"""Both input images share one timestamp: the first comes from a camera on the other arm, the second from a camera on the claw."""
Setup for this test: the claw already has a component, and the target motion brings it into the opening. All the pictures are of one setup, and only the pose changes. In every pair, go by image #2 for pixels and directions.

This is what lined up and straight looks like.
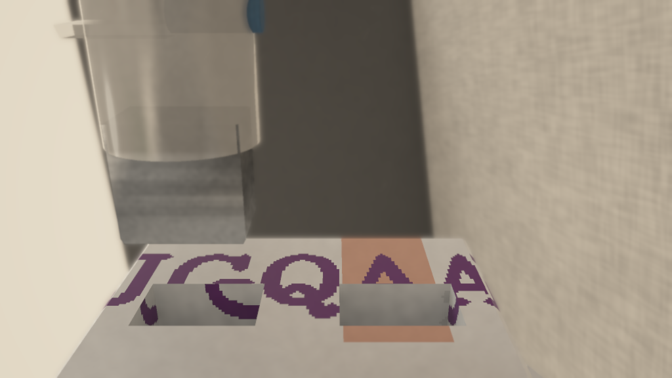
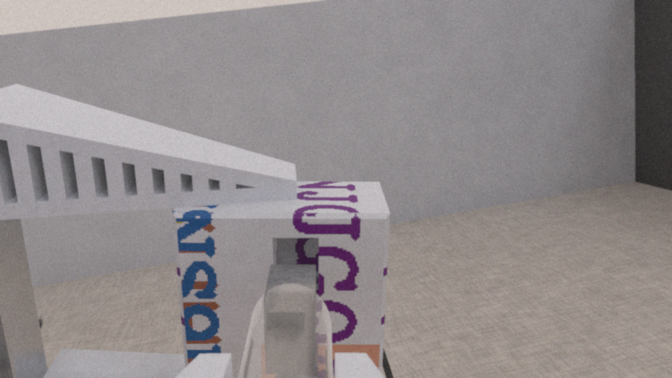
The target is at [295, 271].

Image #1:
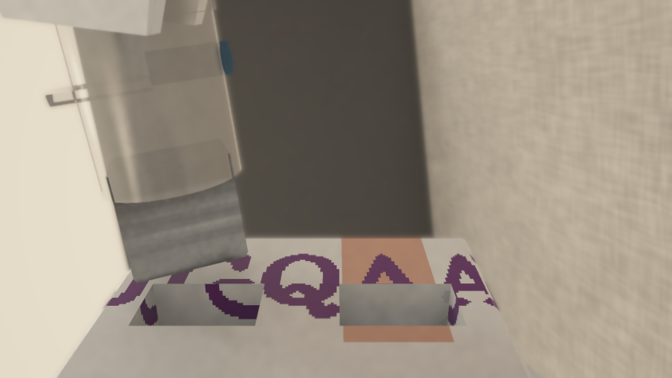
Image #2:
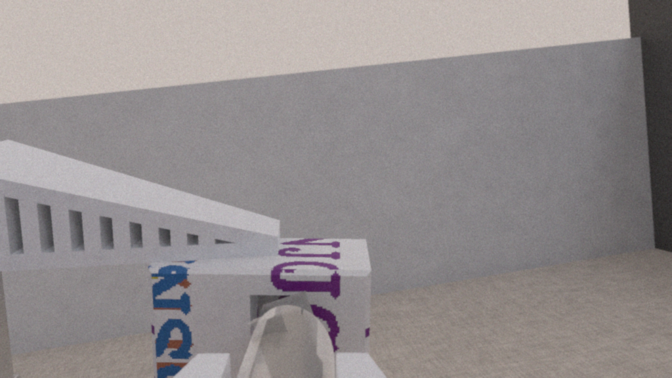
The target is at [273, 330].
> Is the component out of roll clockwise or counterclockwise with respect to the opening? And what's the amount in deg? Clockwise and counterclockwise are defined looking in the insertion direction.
19° counterclockwise
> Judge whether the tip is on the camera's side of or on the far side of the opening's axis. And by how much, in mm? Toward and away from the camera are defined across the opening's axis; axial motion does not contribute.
2.8 mm to the camera's side

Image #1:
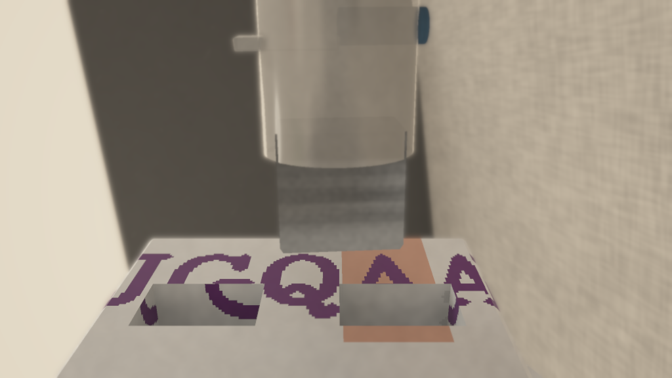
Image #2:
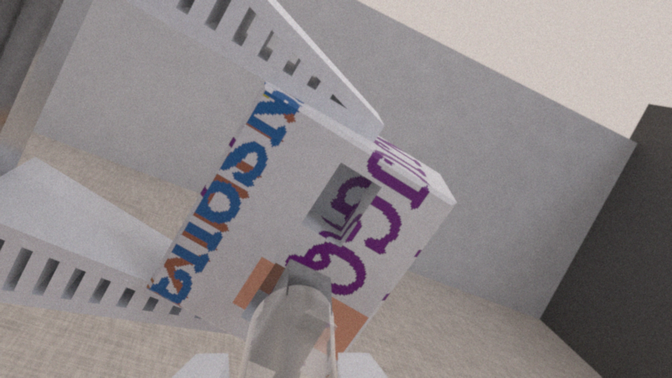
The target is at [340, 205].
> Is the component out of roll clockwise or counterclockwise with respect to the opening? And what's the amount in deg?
4° counterclockwise
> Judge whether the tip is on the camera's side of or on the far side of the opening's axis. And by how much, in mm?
15.7 mm to the far side

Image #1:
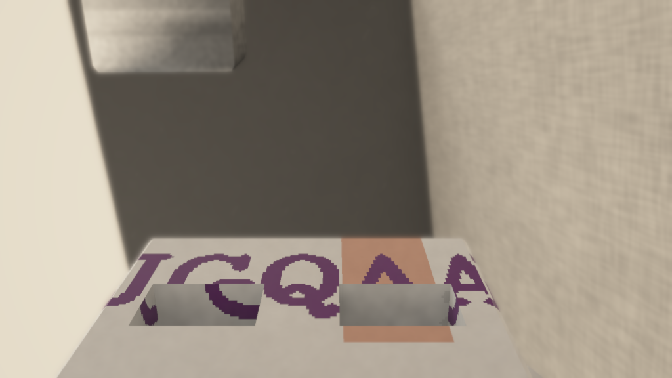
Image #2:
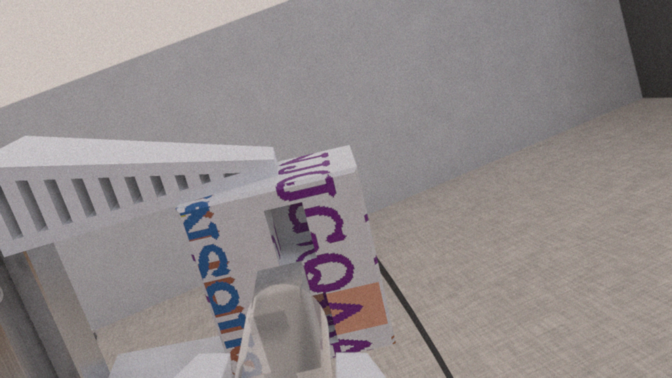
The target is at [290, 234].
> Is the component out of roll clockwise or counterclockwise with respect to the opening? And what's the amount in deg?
0°
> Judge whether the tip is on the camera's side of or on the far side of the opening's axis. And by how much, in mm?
0.1 mm to the camera's side
